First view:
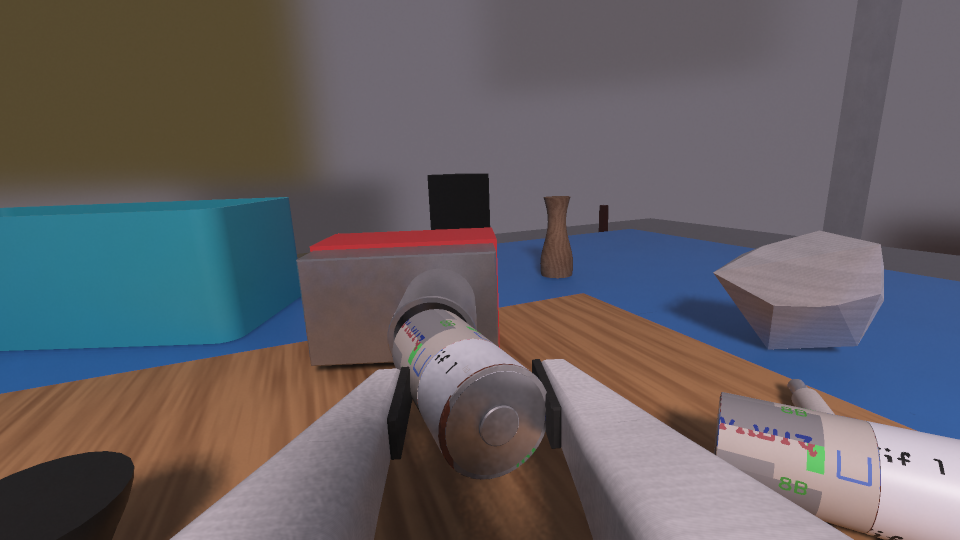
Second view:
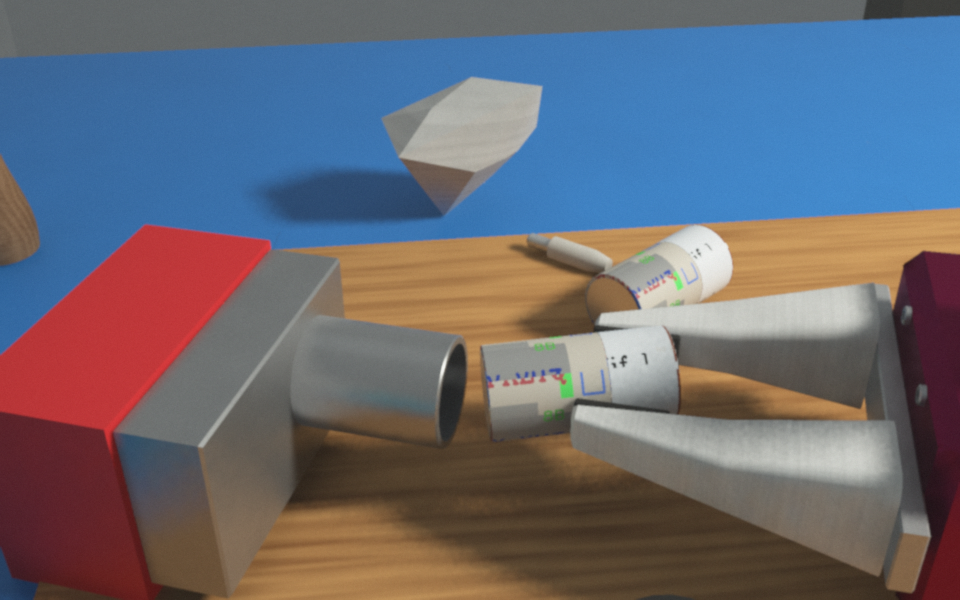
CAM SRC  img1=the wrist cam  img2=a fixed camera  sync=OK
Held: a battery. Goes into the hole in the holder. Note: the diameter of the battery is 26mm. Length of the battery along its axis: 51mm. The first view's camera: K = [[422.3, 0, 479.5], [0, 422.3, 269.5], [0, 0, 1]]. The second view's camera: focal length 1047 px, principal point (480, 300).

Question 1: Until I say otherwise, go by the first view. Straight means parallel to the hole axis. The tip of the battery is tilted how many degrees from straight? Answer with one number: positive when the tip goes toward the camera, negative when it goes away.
-8°
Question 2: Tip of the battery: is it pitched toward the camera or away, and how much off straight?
Away, 8°
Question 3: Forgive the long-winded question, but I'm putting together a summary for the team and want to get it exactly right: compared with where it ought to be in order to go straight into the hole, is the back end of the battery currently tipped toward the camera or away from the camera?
Toward
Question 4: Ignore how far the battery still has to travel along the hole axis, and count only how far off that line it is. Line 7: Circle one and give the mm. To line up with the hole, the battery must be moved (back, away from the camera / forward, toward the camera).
Back, away from the camera, 1 mm
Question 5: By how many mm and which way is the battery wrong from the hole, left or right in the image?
1 mm right
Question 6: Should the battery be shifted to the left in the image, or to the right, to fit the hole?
It should be shifted to the left.
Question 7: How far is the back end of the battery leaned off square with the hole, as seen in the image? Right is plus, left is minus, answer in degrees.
19°
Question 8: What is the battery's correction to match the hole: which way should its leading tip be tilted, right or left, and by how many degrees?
Right, 19 degrees
